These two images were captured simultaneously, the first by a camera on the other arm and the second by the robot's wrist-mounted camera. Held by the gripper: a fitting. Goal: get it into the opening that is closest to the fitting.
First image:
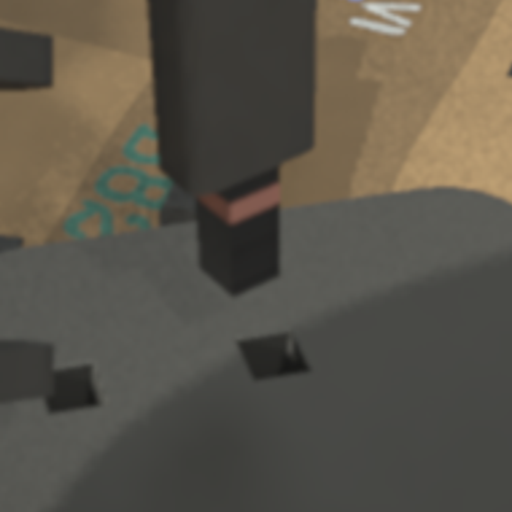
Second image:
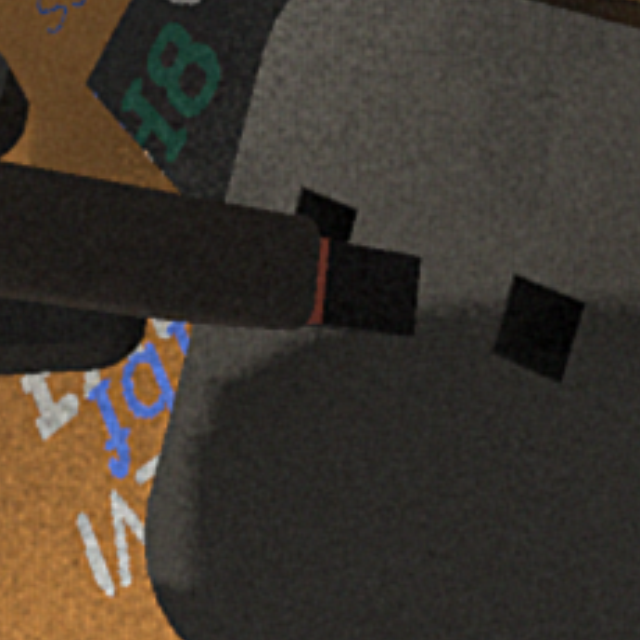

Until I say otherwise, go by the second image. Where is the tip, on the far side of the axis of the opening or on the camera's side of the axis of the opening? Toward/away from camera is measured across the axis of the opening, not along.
far side
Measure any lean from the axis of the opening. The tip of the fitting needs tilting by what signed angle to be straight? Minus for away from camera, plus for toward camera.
-2.4°
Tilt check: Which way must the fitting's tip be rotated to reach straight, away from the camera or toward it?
The tip must be rotated 2.4° away from the camera.
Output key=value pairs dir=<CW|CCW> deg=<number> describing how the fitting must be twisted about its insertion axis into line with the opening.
dir=CW deg=17.6
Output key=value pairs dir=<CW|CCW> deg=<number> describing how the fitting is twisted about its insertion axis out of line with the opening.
dir=CCW deg=17.6
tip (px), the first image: (239, 273)
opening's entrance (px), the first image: (272, 354)
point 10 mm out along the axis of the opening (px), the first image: (281, 288)
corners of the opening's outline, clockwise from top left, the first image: (235, 338), (290, 330), (310, 370), (254, 380)
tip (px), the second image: (387, 295)
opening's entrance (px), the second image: (536, 327)
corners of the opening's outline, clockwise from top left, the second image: (514, 274), (583, 303), (559, 382), (491, 351)
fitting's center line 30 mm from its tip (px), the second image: (76, 244)
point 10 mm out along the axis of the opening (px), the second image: (451, 327)
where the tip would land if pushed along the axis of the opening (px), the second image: (492, 297)
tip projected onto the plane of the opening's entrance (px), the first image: (230, 355)
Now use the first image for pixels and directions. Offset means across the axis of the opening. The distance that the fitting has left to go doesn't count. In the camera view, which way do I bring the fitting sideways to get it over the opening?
To the right
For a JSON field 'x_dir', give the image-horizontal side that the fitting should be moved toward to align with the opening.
right
